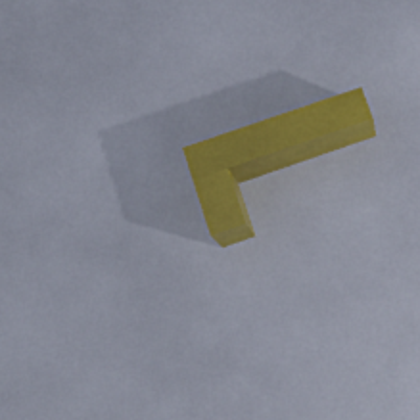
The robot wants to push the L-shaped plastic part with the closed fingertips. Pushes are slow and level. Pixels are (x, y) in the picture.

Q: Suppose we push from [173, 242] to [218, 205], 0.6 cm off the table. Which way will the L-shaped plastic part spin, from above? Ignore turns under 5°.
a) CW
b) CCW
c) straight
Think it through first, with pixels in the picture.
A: In the picture, it goes mostly right.
The center of mass is at [268, 157]. Projected to the push's height, it's at [270, 161].
The push's line passes through the center of mass.
Pushing right, through the center of mass, slides it with almost no turn.
Answer: c
